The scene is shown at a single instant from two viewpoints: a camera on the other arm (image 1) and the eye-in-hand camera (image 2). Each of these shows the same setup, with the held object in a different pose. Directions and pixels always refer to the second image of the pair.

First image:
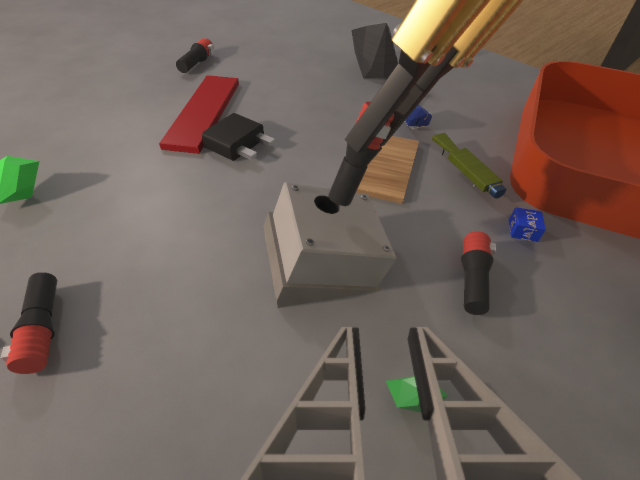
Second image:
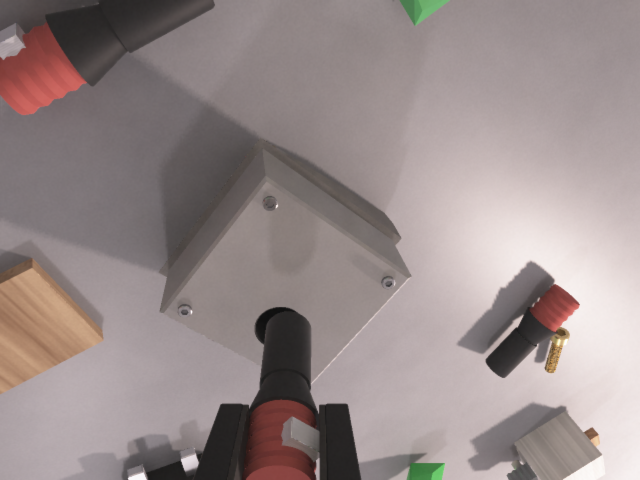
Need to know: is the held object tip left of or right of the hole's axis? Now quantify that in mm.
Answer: 2.8 mm right
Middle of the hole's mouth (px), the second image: x=279, y=327

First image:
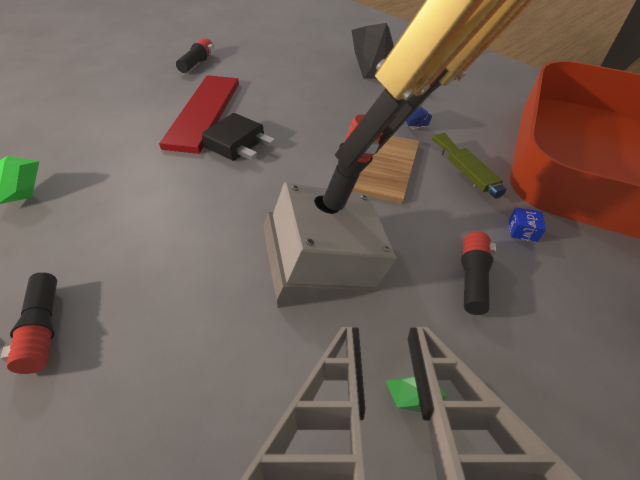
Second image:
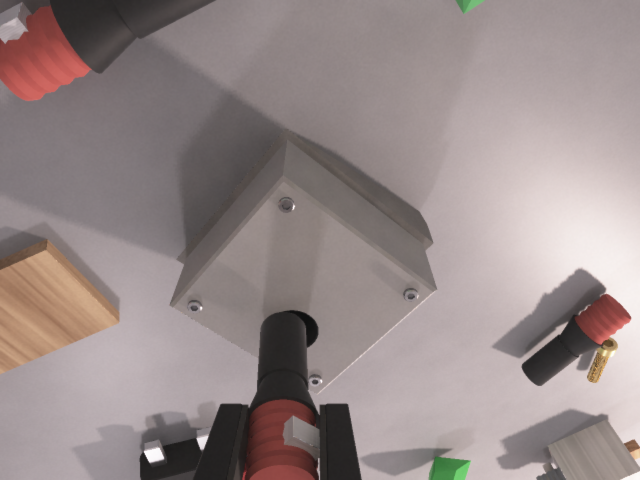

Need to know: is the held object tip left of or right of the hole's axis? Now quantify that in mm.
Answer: 2.7 mm left
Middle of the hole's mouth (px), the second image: x=292, y=331

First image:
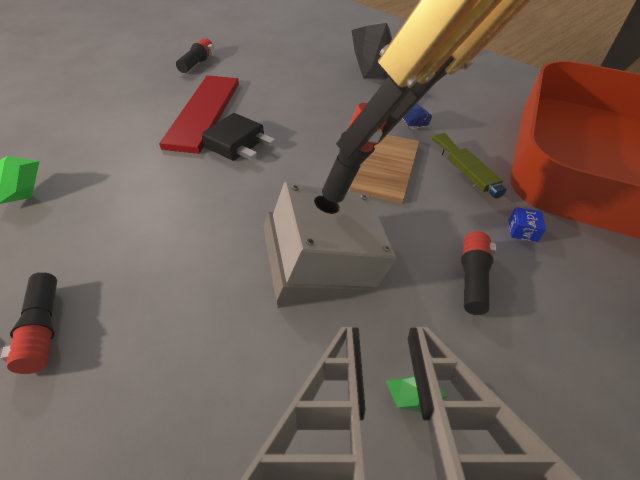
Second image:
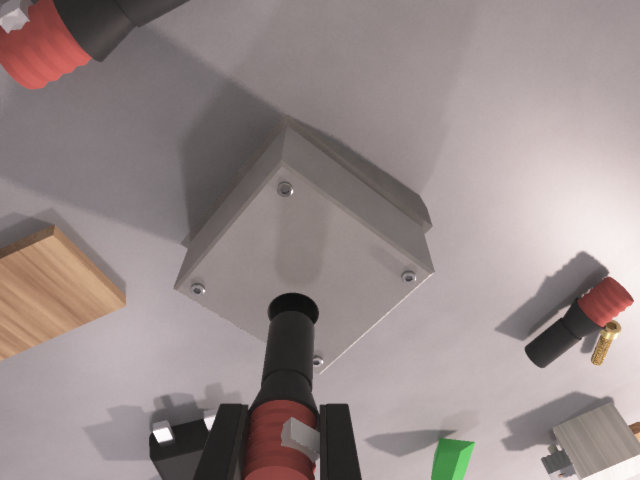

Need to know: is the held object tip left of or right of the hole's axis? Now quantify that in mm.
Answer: 0.1 mm left
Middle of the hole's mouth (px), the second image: x=293, y=313

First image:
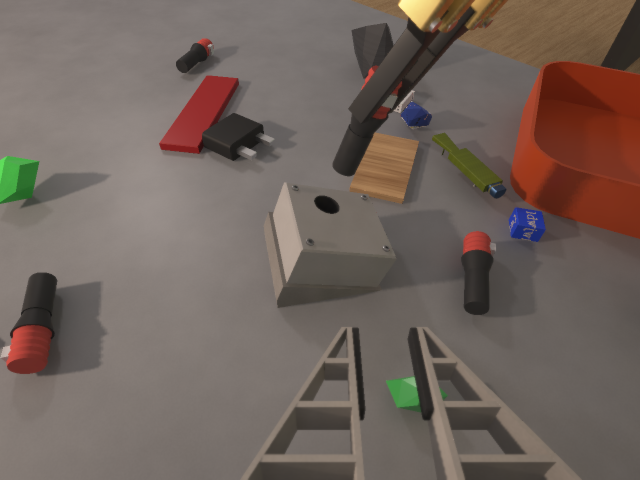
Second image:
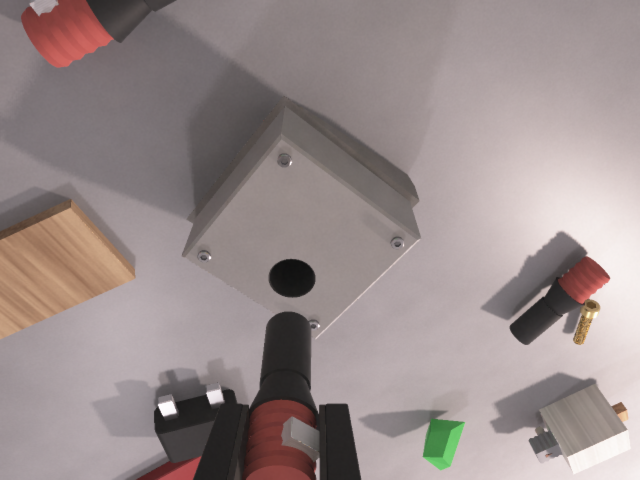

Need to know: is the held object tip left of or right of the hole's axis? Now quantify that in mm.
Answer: 0.0 mm
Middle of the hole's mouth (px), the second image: x=291, y=278

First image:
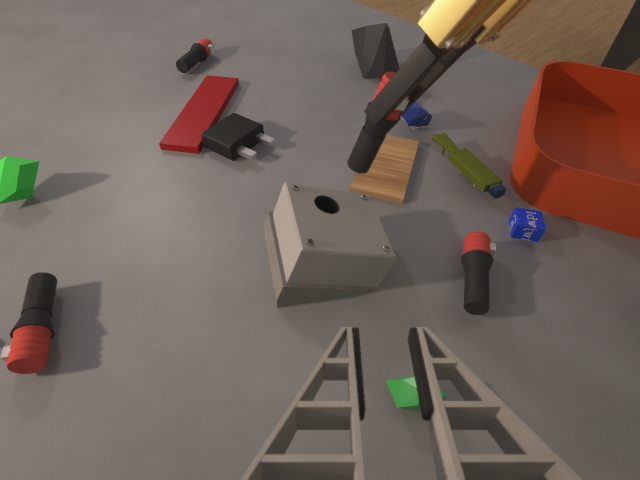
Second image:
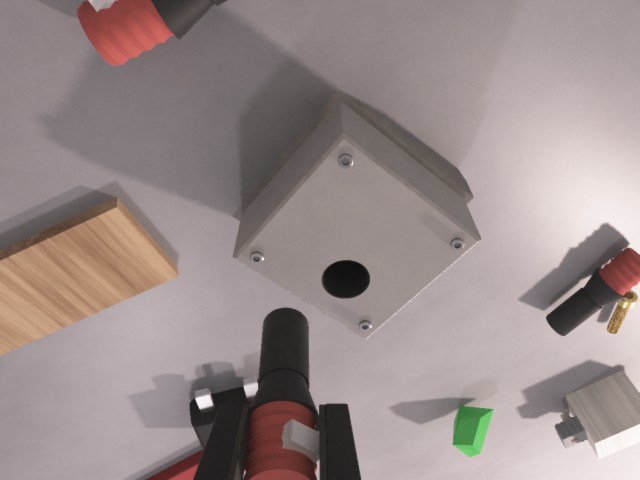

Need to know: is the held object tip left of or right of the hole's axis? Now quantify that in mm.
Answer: 18.2 mm left
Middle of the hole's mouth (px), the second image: x=345, y=279

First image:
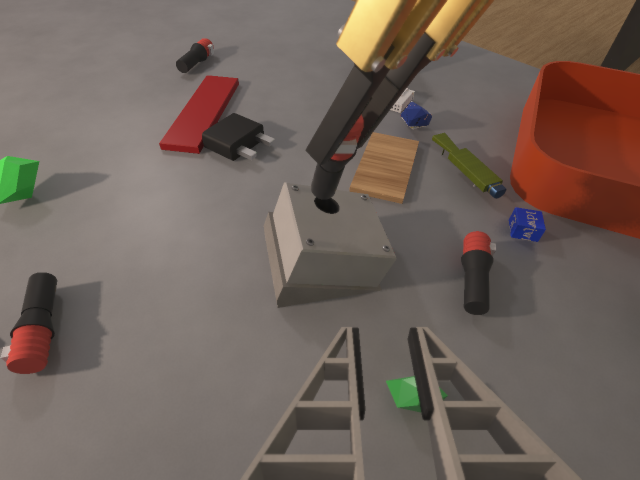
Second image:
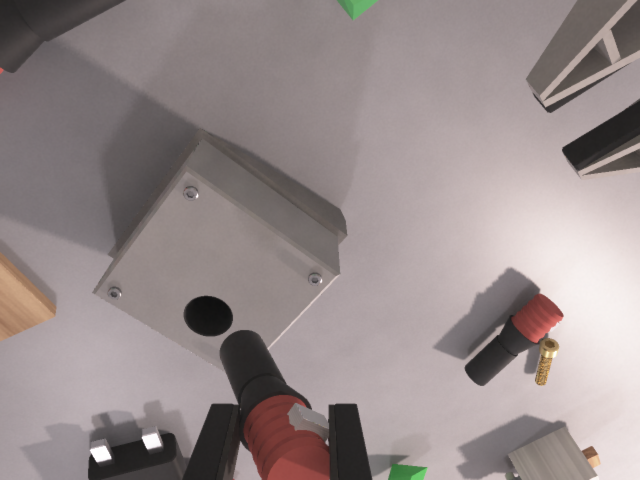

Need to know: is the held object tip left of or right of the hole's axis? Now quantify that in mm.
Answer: 11.9 mm right
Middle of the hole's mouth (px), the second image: x=208, y=316
